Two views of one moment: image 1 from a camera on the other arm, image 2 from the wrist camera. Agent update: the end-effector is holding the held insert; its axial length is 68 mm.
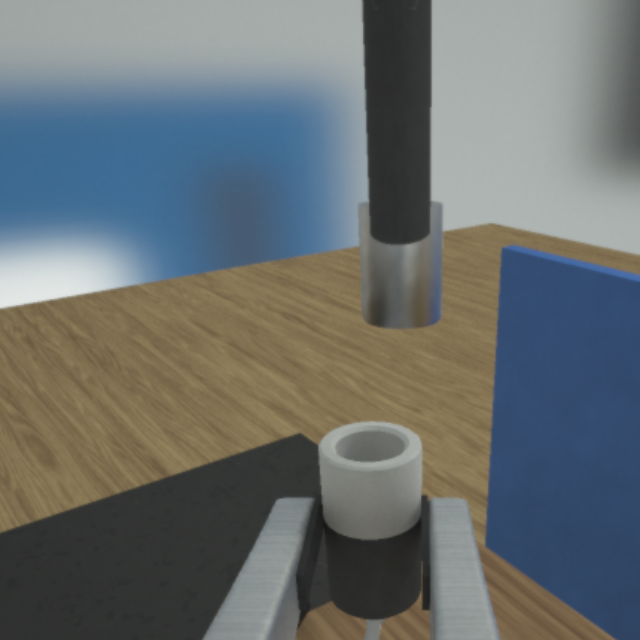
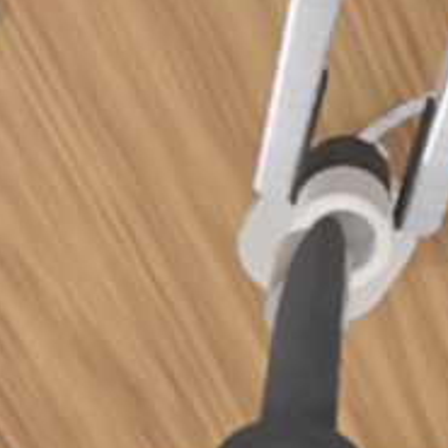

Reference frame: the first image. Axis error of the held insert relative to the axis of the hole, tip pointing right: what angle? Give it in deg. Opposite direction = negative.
0
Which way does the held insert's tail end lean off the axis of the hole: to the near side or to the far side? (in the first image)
far side
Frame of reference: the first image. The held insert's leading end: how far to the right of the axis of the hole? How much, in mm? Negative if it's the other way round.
5
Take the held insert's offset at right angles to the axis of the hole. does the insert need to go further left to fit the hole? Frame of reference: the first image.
yes
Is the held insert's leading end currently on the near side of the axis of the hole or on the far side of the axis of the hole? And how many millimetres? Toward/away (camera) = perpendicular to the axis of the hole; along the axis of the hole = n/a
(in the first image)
6 mm to the near side
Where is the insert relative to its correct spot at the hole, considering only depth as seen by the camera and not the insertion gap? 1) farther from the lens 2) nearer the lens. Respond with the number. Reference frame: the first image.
2
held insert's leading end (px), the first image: (402, 318)
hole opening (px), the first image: (370, 442)
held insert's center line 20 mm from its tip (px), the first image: (399, 161)
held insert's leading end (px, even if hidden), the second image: (312, 260)
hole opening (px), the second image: (342, 243)
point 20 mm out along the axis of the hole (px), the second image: (339, 299)
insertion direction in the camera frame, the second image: [0.00, -0.51, 0.86]
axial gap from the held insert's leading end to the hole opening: 22 mm
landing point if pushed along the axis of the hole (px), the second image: (318, 201)
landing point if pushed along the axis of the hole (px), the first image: (403, 461)
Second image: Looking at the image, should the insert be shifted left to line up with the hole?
No
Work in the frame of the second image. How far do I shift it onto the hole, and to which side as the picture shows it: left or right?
4 mm to the right
